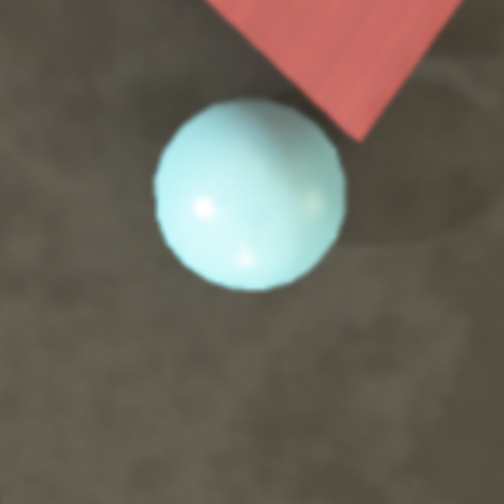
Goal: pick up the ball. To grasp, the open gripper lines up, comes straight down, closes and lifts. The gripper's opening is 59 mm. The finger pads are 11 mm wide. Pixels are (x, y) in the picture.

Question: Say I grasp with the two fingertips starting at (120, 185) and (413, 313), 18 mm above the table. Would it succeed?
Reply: Yes.
